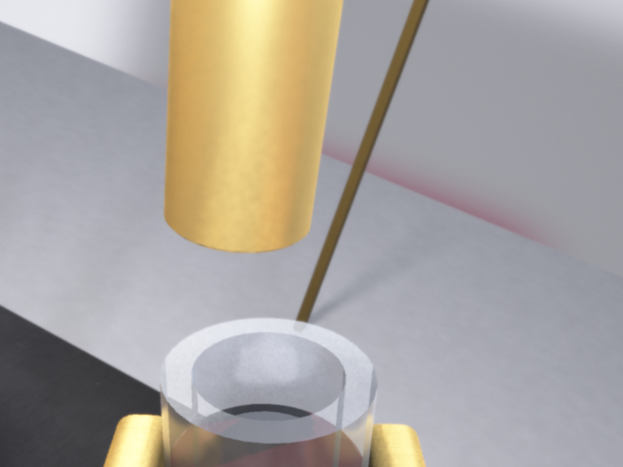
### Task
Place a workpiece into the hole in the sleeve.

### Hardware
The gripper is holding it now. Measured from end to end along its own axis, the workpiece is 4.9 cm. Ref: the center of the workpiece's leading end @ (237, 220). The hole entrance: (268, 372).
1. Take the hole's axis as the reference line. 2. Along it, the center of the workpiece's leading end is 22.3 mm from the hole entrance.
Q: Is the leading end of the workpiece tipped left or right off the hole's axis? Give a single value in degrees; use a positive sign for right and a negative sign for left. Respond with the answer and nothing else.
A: -4
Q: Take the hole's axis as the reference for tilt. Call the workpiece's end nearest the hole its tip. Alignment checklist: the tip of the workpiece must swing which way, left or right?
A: right
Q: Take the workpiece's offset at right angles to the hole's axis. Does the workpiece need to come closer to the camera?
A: No.
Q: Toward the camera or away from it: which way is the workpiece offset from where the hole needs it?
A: Toward
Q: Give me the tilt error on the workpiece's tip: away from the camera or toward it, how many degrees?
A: Away from the camera, 3°
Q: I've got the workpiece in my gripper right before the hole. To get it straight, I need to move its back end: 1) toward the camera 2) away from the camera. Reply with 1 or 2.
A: 2
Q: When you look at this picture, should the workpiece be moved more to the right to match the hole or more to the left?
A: right
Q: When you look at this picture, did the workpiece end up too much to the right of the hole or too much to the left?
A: left
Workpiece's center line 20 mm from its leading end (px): (253, 40)
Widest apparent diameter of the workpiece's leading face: 138 px
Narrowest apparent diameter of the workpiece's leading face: 58 px
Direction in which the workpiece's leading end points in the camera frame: [-0.09, 0.86, 0.49]
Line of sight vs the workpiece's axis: 65 degrees
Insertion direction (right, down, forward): [-0.01, 0.89, 0.45]
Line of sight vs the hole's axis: 56 degrees
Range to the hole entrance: 9.4 cm
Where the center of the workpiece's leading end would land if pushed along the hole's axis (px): (236, 381)
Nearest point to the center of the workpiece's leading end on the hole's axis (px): (273, 214)
